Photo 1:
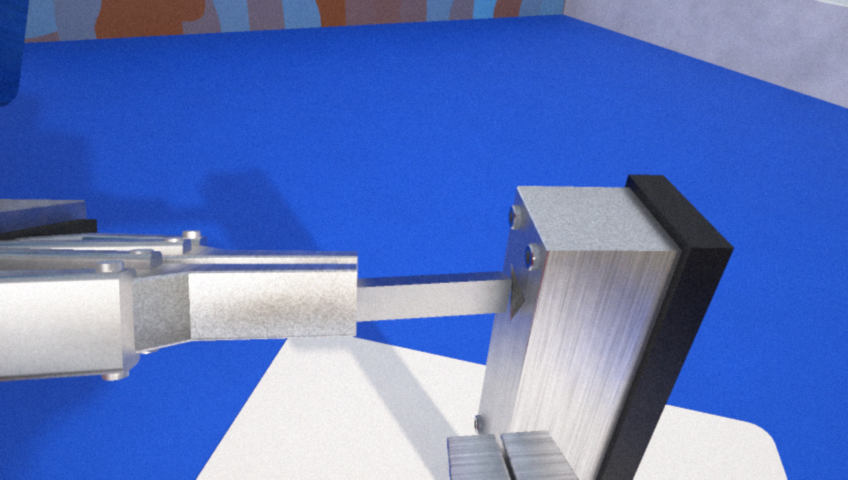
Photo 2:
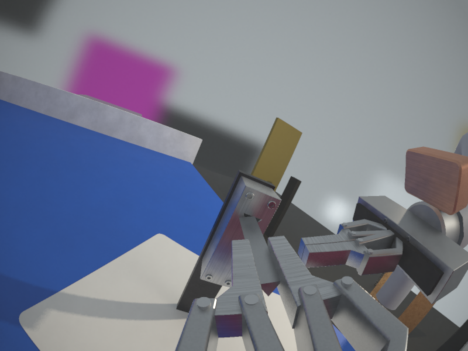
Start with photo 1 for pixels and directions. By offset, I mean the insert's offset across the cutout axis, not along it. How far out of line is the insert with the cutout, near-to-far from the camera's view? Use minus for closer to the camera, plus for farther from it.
+2 mm
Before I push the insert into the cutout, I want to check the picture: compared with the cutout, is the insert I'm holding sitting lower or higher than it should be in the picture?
higher
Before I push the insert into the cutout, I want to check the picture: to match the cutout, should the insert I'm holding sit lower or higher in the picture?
lower
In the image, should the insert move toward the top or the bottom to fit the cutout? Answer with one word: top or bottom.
bottom
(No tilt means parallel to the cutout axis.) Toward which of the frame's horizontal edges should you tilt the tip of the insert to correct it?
Toward the bottom edge
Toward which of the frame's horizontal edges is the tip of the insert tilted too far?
Toward the top edge
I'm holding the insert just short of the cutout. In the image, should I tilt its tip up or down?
Down
